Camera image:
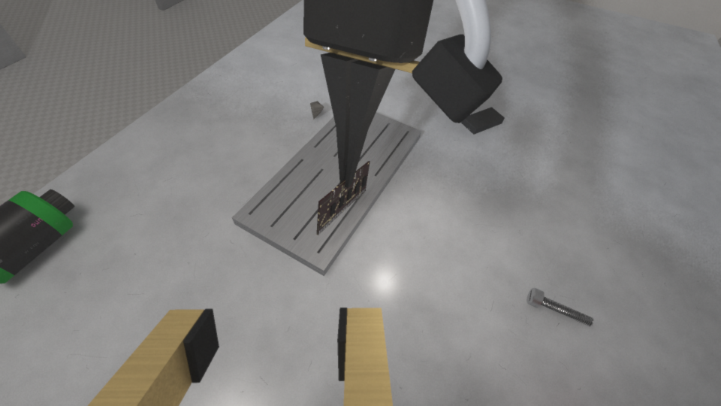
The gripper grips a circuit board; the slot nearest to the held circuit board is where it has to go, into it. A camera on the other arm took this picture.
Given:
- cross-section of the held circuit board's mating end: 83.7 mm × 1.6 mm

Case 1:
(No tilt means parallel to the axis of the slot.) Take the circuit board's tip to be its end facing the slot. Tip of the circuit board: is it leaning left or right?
Left.
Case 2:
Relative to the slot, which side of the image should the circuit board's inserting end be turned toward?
Right
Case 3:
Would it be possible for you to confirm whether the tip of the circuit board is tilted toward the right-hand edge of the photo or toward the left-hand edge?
It is tilted toward the left-hand edge.
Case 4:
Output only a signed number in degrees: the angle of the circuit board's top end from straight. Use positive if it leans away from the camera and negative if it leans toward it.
18
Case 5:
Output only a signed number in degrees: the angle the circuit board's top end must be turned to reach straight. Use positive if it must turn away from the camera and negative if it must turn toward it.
-18
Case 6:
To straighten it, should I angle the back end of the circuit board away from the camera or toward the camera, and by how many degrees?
Toward the camera, 18 degrees
